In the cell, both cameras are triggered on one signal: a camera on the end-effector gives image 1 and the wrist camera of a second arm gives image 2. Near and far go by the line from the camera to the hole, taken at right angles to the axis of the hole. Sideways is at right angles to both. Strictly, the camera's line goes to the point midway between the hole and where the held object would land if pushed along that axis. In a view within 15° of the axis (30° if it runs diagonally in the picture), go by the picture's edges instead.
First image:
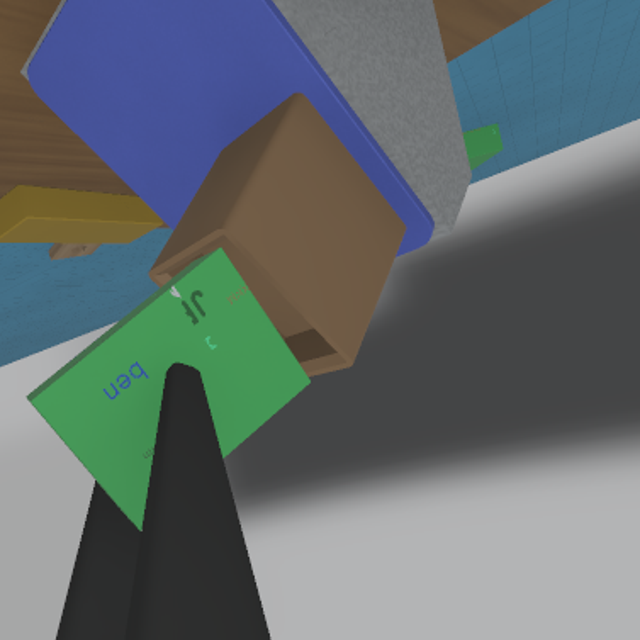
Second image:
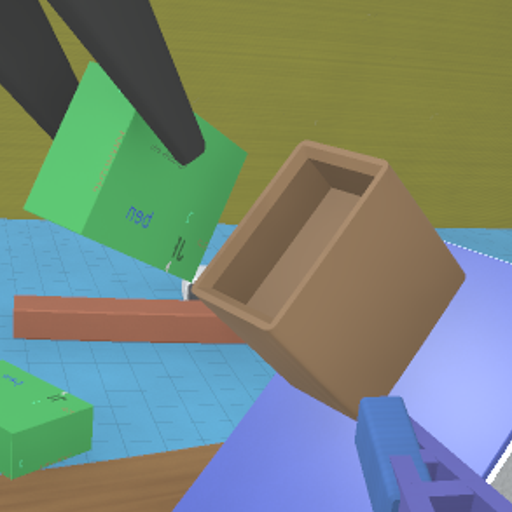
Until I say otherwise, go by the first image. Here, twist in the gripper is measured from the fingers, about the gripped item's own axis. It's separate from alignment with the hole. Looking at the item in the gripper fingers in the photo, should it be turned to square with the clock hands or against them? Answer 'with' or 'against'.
against

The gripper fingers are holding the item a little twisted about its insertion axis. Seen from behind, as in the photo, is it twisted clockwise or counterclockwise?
Clockwise

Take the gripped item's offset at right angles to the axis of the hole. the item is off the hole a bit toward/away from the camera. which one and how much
toward, 17.8 mm

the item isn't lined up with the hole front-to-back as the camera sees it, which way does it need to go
back, away from the camera

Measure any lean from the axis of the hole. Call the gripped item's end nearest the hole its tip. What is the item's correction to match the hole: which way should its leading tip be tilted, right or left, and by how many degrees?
Left, 23 degrees

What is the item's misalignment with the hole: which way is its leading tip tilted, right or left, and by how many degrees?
Right, 23 degrees

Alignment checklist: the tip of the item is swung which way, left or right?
right

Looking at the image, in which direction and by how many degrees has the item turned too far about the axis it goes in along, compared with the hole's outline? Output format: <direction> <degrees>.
counterclockwise 5

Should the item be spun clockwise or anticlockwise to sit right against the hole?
clockwise

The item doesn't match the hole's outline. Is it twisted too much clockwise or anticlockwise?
anticlockwise

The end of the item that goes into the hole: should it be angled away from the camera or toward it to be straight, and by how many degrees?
Away from the camera, 12°

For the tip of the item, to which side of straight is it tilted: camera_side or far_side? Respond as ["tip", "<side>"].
["tip", "camera_side"]
